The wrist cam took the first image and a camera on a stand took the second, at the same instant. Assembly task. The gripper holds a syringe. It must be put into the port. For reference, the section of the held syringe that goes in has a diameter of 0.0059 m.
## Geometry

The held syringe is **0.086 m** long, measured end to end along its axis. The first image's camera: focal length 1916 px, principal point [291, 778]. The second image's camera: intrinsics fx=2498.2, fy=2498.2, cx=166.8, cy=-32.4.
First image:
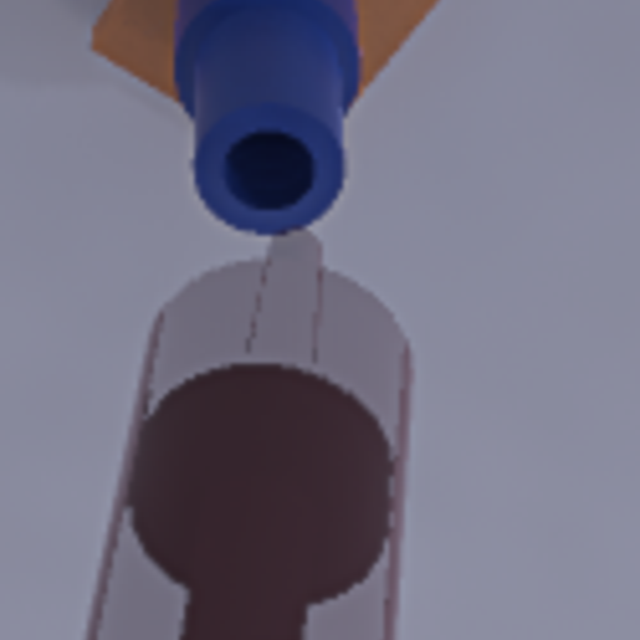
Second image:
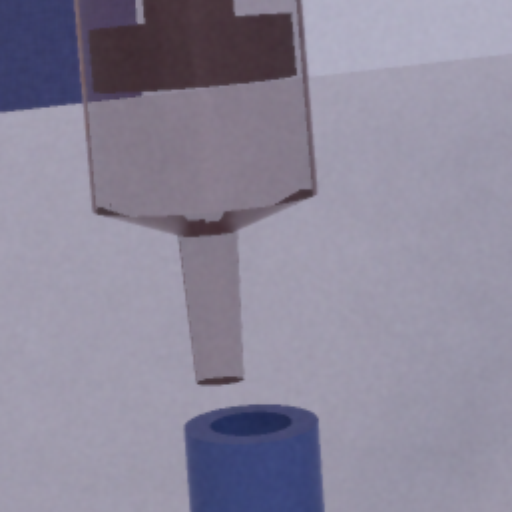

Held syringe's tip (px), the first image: [296, 248]
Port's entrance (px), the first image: [269, 171]
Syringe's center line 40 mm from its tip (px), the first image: [252, 563]
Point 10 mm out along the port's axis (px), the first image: [270, 240]
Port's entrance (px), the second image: [251, 423]
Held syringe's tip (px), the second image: [220, 381]
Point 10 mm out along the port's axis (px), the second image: [244, 324]
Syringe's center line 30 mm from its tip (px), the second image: [194, 73]
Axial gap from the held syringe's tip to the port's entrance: 5.6 mm
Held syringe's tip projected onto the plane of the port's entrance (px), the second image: [224, 436]
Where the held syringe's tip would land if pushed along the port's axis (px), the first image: [294, 210]
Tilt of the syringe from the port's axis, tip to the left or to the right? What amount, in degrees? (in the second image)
Right, 1°
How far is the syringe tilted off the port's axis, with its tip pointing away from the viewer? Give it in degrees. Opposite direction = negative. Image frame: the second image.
-6
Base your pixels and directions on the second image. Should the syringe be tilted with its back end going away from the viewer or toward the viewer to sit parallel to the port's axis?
Toward
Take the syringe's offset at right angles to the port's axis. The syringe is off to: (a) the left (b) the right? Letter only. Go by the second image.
a
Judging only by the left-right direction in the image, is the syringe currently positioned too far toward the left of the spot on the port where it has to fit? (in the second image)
Yes
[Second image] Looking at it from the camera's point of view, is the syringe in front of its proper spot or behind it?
front
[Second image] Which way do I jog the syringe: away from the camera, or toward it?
away
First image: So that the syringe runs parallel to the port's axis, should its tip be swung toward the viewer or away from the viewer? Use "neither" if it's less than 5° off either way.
neither
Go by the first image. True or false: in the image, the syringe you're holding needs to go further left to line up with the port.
True
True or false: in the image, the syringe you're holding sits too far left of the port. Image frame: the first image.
False
